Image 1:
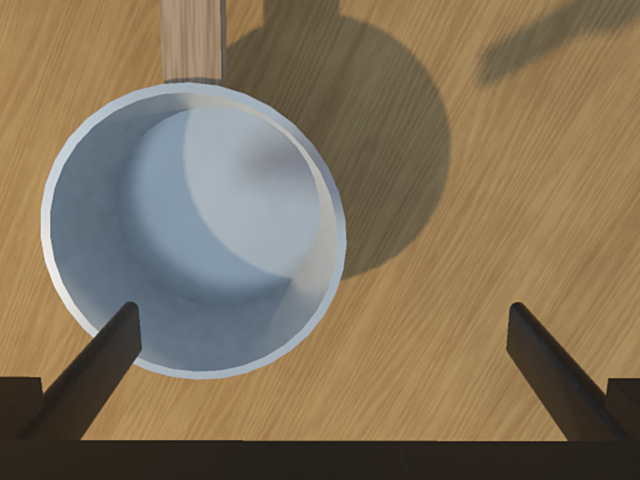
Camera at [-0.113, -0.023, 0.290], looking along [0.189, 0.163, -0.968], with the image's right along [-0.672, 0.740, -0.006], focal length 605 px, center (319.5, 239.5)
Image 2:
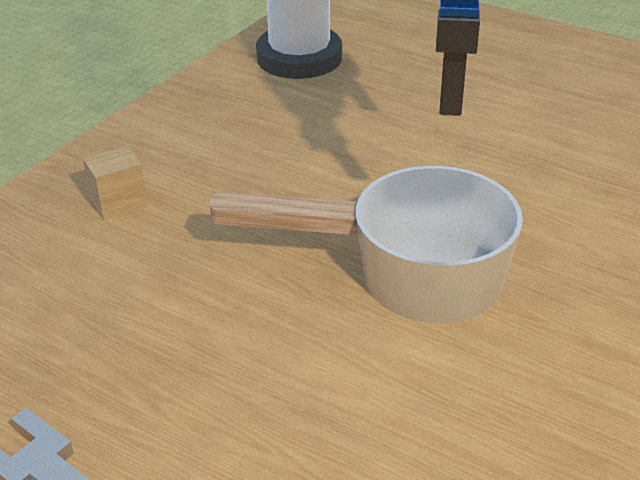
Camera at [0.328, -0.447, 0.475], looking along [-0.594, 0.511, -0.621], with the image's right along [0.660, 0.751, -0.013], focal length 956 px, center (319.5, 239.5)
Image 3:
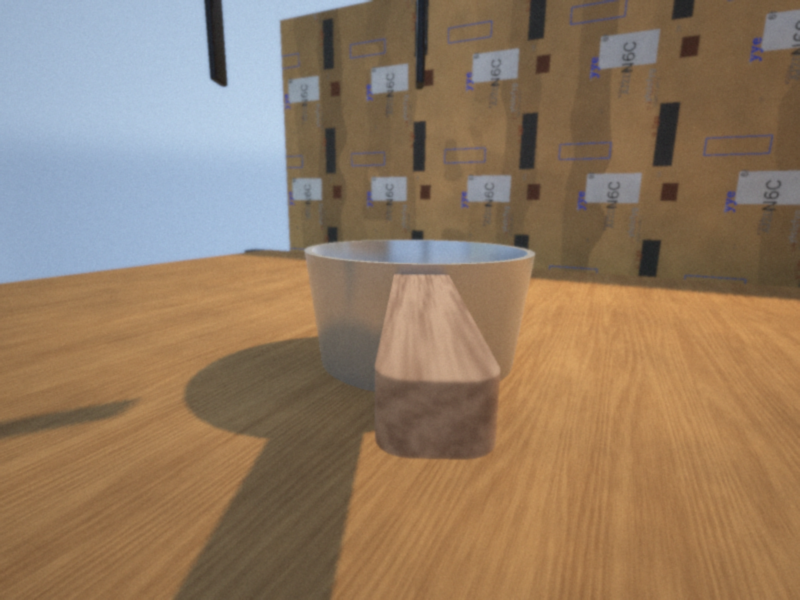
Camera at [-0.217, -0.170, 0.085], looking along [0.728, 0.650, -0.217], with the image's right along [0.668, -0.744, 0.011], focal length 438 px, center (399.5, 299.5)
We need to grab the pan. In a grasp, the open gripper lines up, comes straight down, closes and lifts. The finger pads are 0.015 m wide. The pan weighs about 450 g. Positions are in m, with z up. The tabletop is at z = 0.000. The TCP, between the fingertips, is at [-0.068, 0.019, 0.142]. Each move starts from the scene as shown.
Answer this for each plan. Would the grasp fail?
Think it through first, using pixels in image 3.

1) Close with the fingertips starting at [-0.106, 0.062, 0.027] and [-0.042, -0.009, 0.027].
Open fingertips: [221, 306] and [393, 308]
Their height above the table: 0.027 m
Way in: clear.
The fingers overlap it by 0.033 m from their tips.
Width at the pads: 0.007 m
Once gripped, the pads press on it head-on.
Weight: about 450 g
Center of mass: [417, 318], 0.057 m horizontally from the middle of where it's gripped
The pads can hold that.
Answer: No

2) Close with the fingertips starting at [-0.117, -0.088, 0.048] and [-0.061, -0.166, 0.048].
Open fingertips: [417, 324] and [756, 339]
Their height above the table: 0.048 m
Way in: a finger hits the pan at [417, 296].
Answer: Yes

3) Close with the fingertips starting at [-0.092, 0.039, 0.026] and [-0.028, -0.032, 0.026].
Open fingertips: [266, 310] and [442, 312]
Their height above the table: 0.026 m
Way in: clear.
The fingers overlap it by 0.034 m from their tips.
Width at the pads: 0.007 m
Once gripped, the pads press on it about 5° from head-on.
Weight: about 450 g
Center of mass: [417, 318], 0.056 m horizontally from the middle of where it's gripped
The pads can hold that.
Answer: No

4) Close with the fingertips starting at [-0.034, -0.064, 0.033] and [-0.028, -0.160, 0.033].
Open fingertips: [488, 313] and [734, 357]
Their height above the table: 0.033 m
Way in: clear.
The fingers overlap it by 0.028 m from their tips.
Width at the pads: 0.006 m
Once gripped, the pads press on it about 5° from head-on.
Weight: about 450 g
Center of mass: [417, 318], 0.052 m horizontally from the middle of where it's gripped
The pads can hold that.
Answer: No

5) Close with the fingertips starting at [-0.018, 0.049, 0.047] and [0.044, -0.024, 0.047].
Open fingertips: [355, 259] and [498, 262]
Their height above the table: 0.047 m
Way in: clear.
The fingers overlap it by 0.014 m from their tips.
They only catch its edge, so the first finger pushes it aside.
Answer: Yes

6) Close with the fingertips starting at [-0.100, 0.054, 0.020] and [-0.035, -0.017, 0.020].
Open fingertips: [240, 319] and [411, 321]
Their height above the table: 0.020 m
Way in: clear.
The fingers overlap it by 0.041 m from their tips.
Width at the pads: 0.008 m
Once gripped, the pads press on it about 5° from head-on.
Weight: about 450 g
Center of mass: [417, 318], 0.056 m horizontally from the middle of where it's gripped
The pads can hold that.
Answer: No
